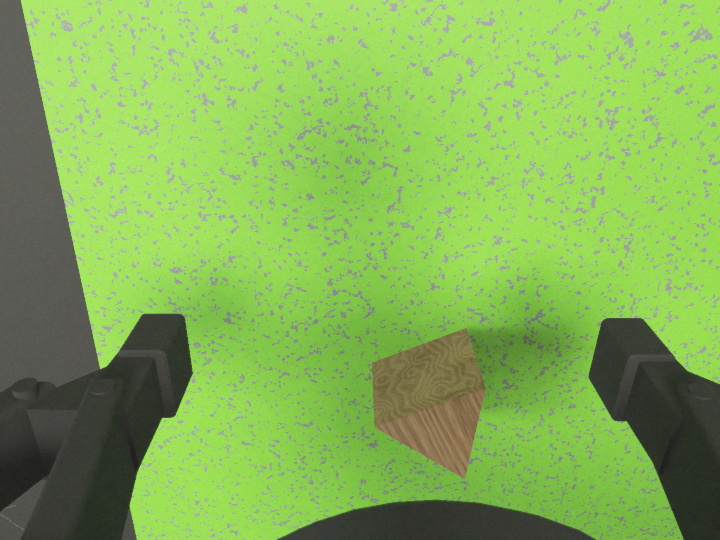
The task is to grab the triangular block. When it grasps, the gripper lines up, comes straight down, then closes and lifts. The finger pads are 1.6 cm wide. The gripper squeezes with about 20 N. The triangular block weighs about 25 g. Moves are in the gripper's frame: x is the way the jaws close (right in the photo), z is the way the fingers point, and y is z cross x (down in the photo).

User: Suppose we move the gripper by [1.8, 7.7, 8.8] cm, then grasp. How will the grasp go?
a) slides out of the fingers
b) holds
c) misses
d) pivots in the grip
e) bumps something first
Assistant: b
